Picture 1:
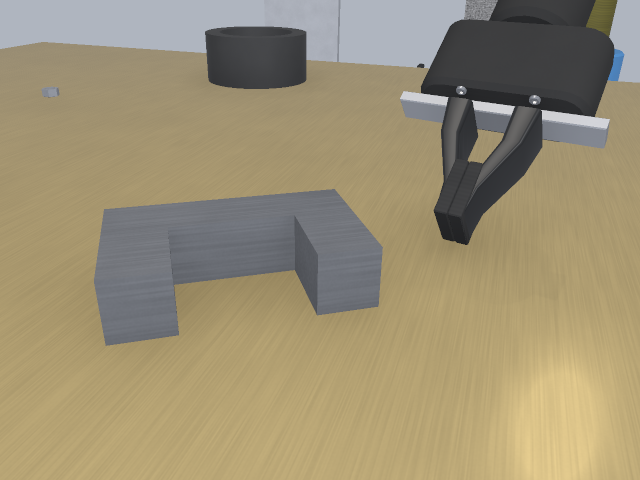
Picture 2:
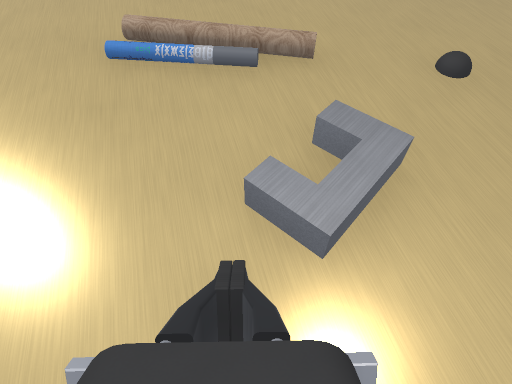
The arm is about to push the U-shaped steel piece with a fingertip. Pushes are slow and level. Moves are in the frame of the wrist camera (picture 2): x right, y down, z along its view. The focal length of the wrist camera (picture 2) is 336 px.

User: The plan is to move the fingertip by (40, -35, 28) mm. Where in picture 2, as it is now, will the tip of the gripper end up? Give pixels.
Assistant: (304, 210)

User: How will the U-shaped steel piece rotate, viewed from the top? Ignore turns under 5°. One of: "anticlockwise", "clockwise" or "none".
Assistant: none
